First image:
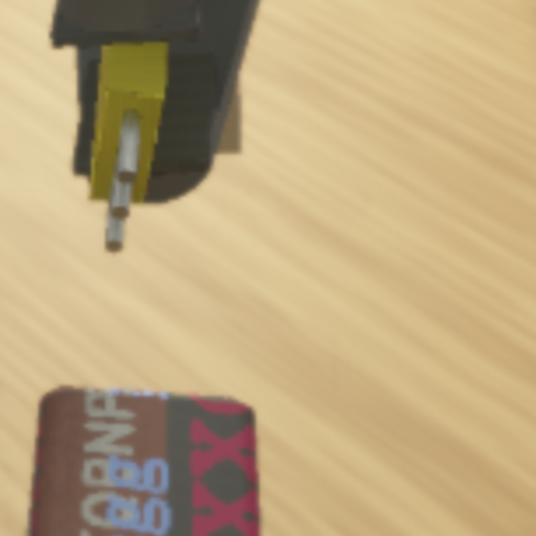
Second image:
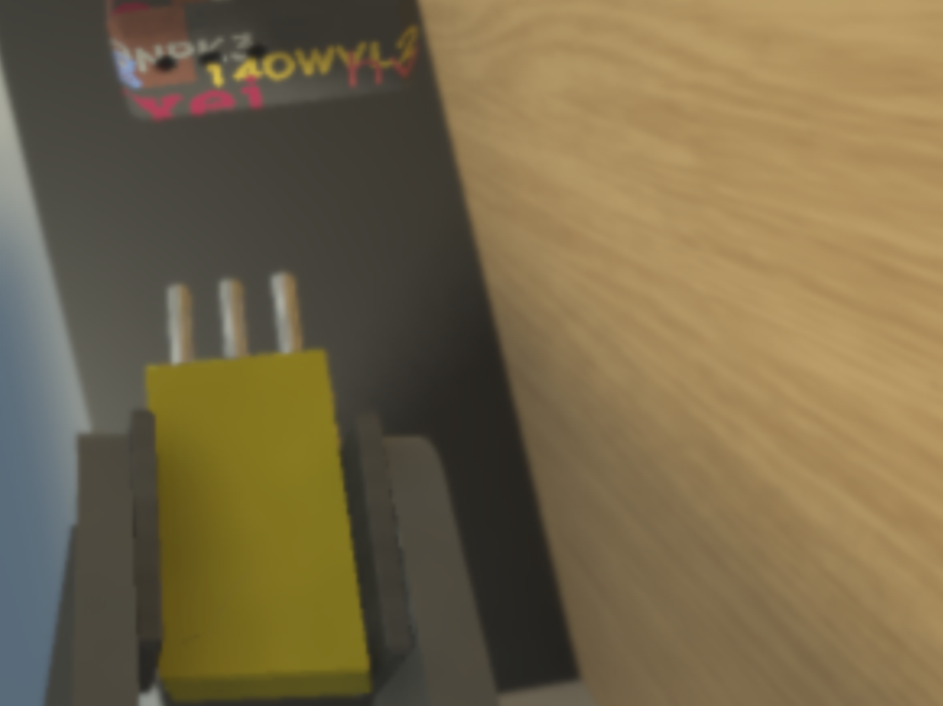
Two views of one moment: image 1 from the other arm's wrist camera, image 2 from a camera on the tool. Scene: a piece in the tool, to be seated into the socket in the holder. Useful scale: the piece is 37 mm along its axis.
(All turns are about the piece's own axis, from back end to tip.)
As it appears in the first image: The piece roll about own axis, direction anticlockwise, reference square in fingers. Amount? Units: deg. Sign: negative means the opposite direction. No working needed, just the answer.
-13
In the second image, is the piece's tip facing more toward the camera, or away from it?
Away
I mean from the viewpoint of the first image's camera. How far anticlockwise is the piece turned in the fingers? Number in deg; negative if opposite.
-13
